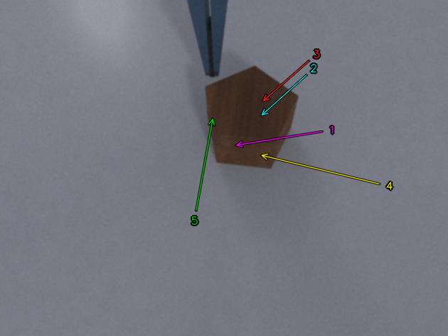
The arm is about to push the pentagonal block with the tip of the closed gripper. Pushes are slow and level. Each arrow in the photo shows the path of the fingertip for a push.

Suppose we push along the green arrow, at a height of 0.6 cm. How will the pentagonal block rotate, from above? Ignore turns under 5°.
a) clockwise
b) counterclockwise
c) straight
a
